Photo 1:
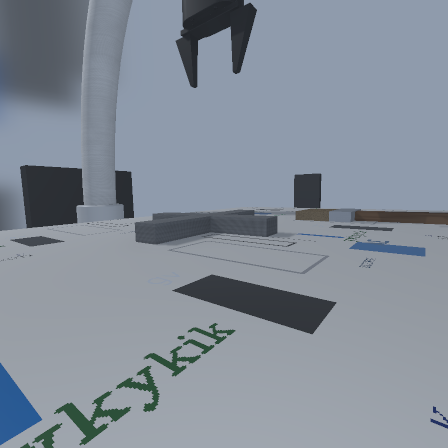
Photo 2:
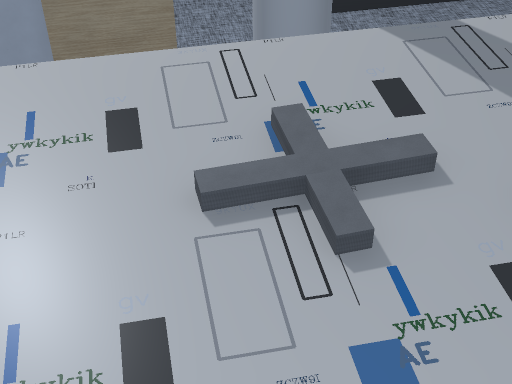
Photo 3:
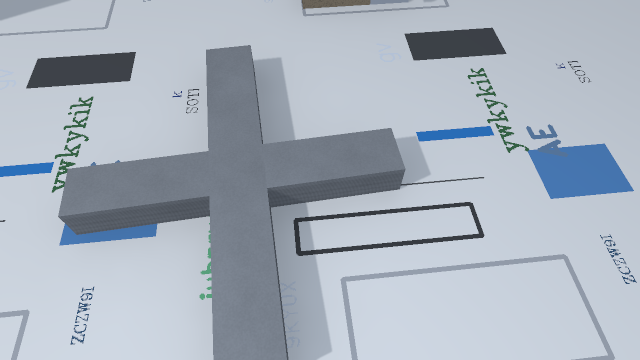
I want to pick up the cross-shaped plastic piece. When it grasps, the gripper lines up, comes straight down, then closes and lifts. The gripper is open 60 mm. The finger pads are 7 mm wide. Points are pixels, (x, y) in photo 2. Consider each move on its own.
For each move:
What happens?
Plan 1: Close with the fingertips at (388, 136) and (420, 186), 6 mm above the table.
It's held firmly, and lifts cleanly.
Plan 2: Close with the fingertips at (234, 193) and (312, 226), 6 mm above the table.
A finger hits the cross-shaped plastic piece on the way in.
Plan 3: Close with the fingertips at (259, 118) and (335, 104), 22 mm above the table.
The fingers miss it, and close on air.
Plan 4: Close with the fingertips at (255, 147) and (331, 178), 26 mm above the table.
The fingers miss it, and close on air.
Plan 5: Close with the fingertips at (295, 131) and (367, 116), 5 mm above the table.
A finger hits the cross-shaped plastic piece on the way in.
